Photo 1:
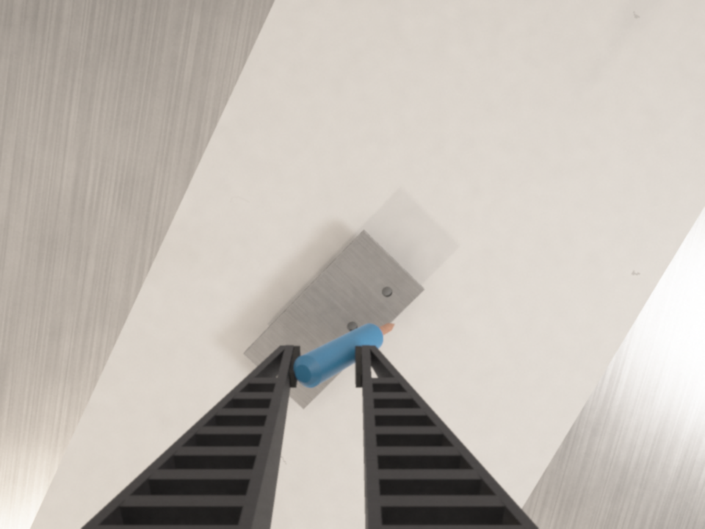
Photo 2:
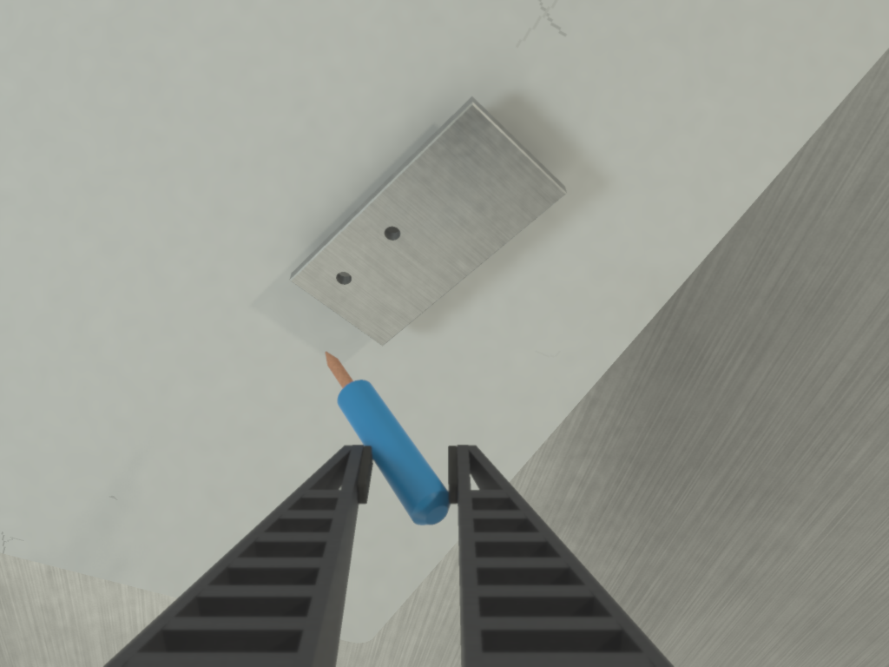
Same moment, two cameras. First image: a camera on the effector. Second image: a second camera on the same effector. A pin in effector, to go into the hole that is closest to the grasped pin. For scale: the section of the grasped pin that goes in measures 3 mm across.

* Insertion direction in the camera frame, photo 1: [0.00, -0.15, 0.99]

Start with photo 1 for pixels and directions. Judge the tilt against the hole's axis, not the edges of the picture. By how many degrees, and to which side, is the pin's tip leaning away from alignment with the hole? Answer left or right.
29 degrees, right

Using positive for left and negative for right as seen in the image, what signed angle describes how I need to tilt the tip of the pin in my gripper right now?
29°
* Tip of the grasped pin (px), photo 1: (394, 324)

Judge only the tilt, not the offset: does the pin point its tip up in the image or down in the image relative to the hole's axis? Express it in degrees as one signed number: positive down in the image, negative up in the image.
0
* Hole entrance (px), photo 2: (343, 278)
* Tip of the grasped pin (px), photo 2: (325, 352)
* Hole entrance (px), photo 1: (387, 291)
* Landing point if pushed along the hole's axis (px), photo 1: (387, 301)
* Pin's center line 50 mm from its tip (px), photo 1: (316, 366)
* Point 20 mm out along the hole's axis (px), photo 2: (336, 321)
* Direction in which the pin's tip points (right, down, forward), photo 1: [0.49, -0.14, 0.86]

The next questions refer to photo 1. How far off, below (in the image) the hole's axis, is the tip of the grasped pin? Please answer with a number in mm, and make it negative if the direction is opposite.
4.1

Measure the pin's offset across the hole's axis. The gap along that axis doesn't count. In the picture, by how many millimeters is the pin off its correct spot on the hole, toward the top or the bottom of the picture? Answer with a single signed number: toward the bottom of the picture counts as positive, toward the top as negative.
+4.1 mm
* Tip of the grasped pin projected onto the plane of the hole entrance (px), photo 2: (342, 266)
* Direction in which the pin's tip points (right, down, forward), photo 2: [-0.49, -0.54, 0.68]
